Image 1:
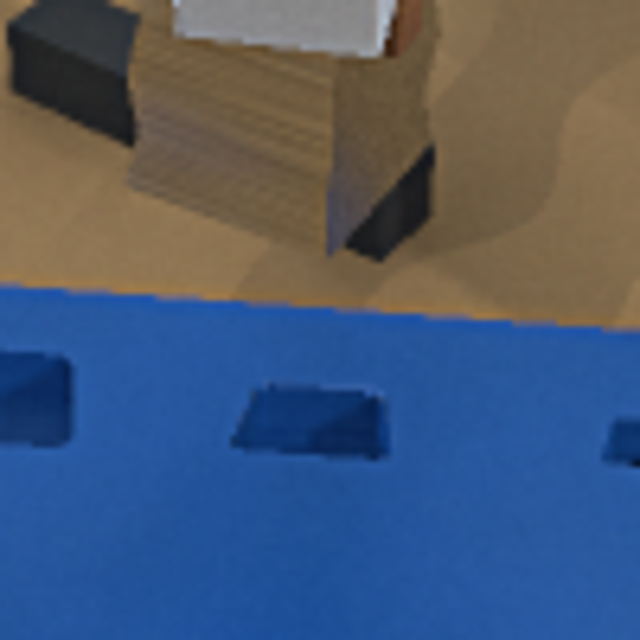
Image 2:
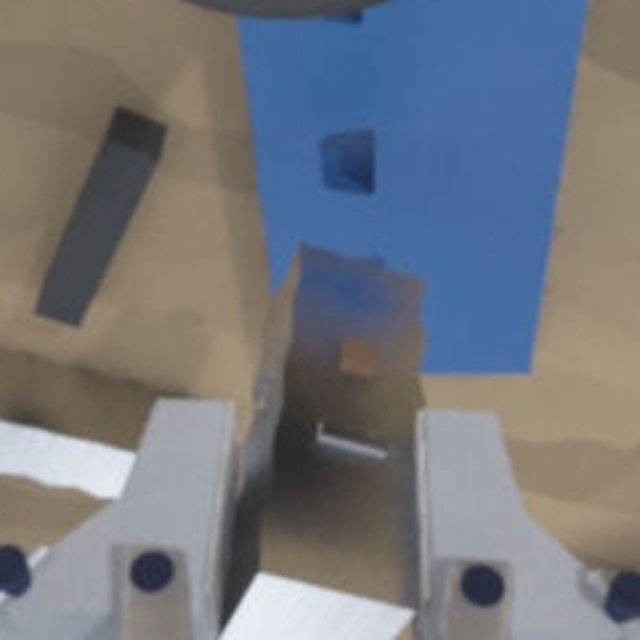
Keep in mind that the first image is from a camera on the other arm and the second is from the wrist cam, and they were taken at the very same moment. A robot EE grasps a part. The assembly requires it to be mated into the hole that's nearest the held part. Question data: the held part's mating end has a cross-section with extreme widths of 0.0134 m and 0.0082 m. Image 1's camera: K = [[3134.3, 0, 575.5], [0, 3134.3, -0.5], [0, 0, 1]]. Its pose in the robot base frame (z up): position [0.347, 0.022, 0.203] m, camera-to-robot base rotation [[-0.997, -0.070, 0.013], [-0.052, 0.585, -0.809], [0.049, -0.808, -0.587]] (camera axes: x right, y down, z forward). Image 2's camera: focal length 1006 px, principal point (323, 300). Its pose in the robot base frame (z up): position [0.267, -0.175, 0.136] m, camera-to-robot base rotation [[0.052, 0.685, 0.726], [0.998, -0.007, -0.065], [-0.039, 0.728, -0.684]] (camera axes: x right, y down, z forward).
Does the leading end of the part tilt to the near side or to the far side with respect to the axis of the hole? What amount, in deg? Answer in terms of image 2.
2.3° to the far side

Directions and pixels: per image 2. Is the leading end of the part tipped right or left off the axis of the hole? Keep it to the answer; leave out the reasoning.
Right

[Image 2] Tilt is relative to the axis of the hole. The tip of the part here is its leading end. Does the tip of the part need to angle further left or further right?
Further left

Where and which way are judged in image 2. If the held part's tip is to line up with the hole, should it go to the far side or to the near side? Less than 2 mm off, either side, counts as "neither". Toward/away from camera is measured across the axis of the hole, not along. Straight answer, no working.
Near side

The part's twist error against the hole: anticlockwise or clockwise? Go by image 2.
The twist error is clockwise.
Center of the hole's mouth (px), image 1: (315, 419)
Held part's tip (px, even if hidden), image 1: (278, 217)
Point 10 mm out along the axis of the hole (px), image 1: (315, 335)
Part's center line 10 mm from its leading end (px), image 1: (283, 123)
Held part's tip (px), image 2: (343, 279)
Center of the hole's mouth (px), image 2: (347, 164)
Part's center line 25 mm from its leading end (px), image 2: (332, 408)
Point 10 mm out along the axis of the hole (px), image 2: (346, 205)
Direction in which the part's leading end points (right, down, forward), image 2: [0.08, -0.70, 0.71]
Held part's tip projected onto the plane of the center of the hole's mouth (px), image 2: (347, 179)
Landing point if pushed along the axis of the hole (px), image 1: (279, 415)
